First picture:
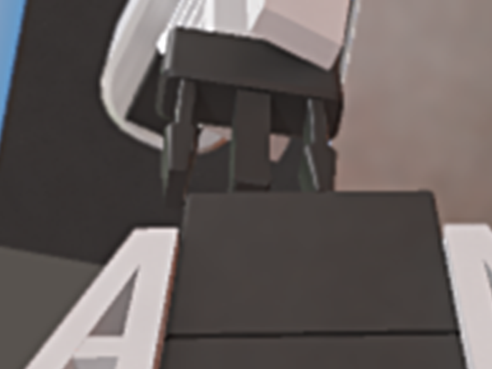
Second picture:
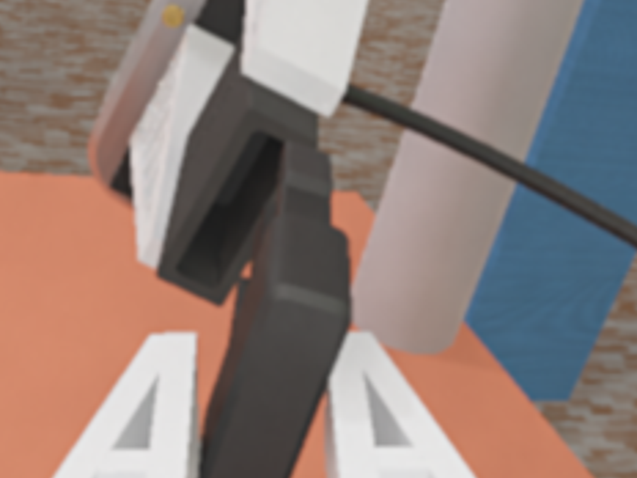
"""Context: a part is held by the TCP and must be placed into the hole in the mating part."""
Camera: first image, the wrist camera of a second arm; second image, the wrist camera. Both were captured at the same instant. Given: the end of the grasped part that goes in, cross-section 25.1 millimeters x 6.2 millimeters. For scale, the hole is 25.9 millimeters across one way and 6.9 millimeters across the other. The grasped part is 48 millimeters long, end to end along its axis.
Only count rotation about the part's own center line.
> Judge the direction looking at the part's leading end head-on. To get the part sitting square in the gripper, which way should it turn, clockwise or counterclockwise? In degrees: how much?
Clockwise, 17.9°
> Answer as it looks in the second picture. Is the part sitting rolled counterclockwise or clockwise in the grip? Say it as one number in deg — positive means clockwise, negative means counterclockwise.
17.9
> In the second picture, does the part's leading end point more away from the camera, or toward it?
Away
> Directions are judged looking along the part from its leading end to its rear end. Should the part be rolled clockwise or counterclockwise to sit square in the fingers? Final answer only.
Clockwise
